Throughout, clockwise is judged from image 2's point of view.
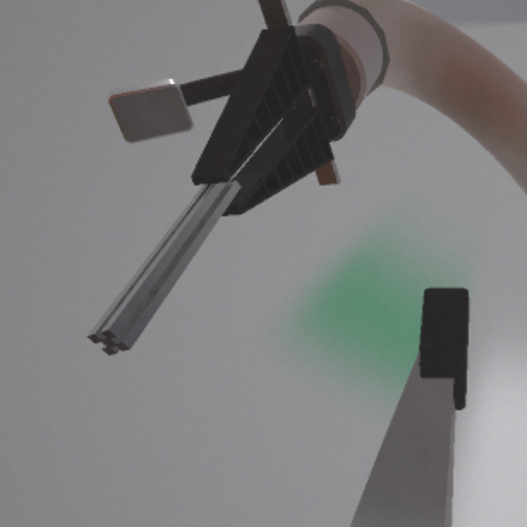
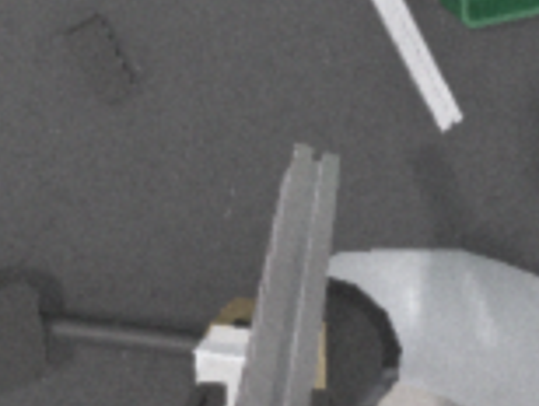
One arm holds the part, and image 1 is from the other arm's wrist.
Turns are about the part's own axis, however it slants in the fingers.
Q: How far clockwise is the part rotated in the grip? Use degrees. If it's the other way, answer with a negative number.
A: 15
